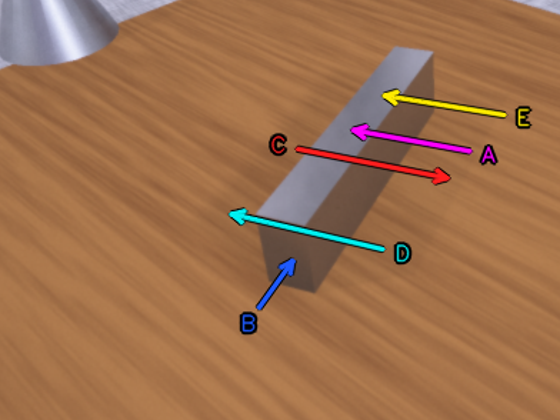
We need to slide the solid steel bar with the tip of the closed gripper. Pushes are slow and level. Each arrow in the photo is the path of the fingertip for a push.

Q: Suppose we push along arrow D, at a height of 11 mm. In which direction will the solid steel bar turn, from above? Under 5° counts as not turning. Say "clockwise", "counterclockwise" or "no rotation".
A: clockwise
